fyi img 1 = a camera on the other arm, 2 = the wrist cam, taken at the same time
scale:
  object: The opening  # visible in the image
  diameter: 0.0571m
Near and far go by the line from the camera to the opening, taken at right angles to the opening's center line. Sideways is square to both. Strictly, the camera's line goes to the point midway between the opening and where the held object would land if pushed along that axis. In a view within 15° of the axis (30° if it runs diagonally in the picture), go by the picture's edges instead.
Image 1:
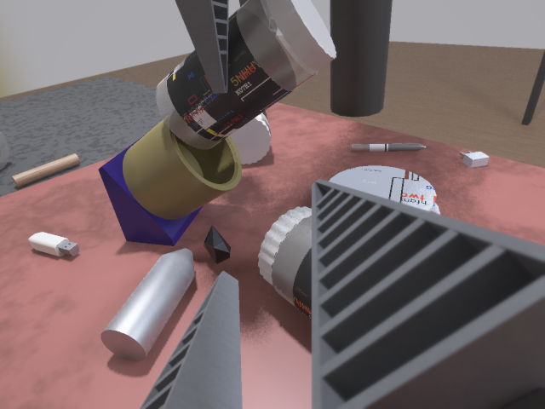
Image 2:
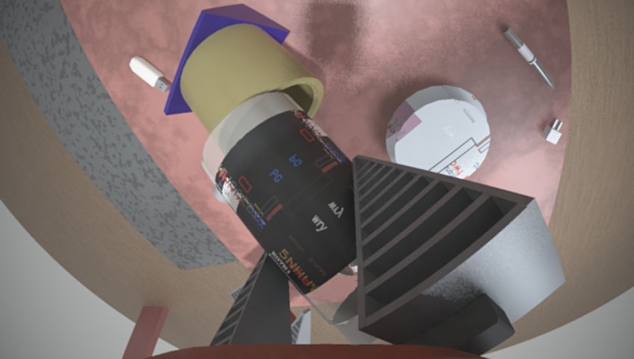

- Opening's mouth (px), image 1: (208, 147)
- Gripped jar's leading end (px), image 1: (187, 116)
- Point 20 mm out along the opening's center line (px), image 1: (228, 133)
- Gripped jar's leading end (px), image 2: (247, 133)
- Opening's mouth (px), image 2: (277, 125)
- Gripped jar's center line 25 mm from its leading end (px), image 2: (278, 170)
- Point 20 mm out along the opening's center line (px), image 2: (299, 150)
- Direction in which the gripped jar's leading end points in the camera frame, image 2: [-0.65, -0.74, 0.18]
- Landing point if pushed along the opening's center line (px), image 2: (244, 130)
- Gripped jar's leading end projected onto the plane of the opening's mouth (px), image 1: (185, 117)
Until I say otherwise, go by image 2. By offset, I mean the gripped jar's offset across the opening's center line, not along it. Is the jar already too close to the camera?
Yes
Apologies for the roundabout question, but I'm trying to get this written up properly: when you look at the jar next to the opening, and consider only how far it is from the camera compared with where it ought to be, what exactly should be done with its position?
Move it farther from the camera
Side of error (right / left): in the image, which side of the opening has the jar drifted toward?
Left
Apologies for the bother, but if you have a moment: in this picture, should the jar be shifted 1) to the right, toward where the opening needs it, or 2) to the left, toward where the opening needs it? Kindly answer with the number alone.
1
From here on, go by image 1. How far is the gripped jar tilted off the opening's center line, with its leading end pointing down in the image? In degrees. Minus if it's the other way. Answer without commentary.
0
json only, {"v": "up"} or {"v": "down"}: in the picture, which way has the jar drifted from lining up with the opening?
{"v": "up"}
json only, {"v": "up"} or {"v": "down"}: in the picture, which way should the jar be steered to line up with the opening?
{"v": "down"}
